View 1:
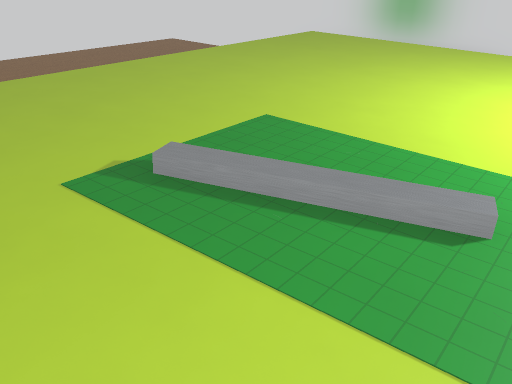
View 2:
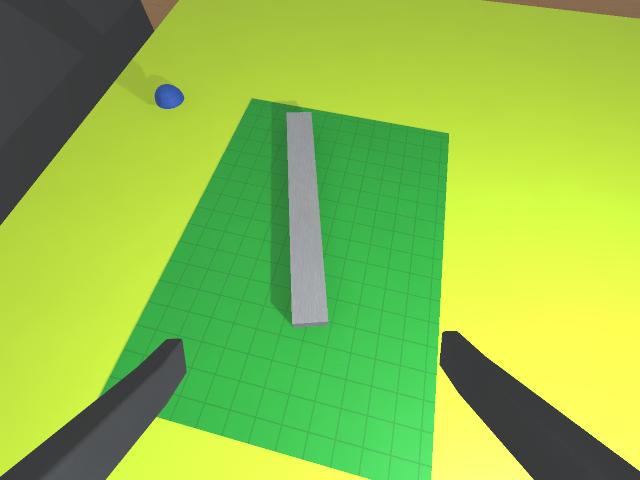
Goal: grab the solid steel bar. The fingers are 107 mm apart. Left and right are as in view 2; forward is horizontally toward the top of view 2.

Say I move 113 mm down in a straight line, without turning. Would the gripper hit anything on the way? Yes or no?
No
